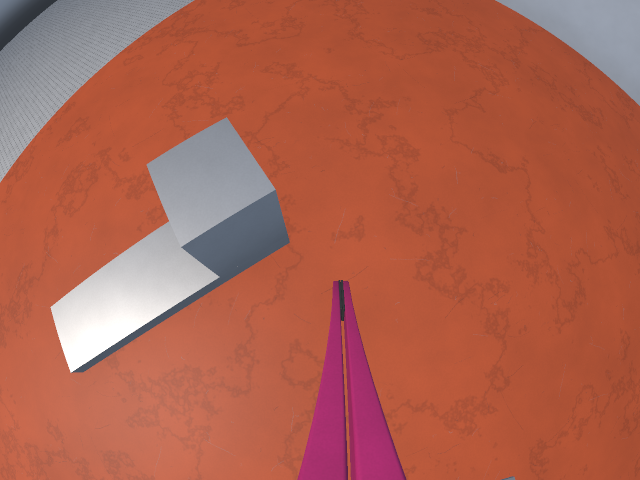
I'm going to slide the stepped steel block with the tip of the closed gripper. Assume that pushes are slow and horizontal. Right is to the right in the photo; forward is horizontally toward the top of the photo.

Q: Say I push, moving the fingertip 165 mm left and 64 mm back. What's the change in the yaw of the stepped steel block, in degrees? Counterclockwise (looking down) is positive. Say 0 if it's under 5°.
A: 0
